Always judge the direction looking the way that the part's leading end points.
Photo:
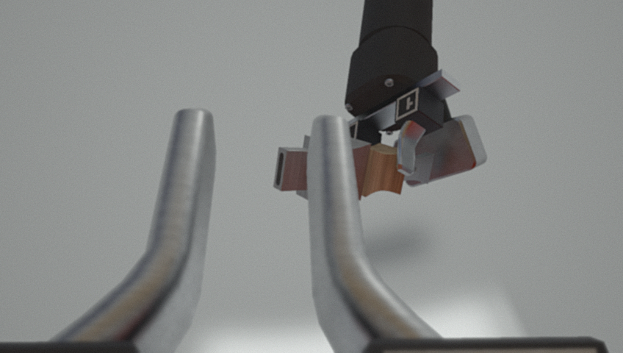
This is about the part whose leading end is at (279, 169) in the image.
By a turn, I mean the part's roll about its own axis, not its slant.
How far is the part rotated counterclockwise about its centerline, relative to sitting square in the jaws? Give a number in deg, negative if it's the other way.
31.7
